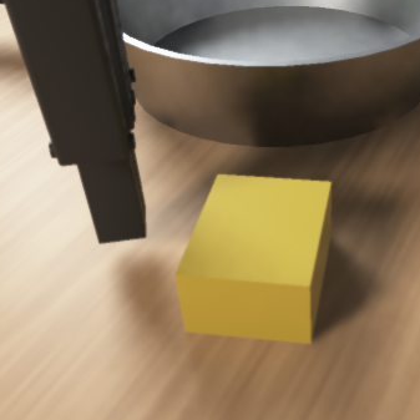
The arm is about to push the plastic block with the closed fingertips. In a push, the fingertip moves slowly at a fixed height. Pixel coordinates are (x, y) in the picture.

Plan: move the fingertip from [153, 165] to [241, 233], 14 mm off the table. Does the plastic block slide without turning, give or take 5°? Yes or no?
No
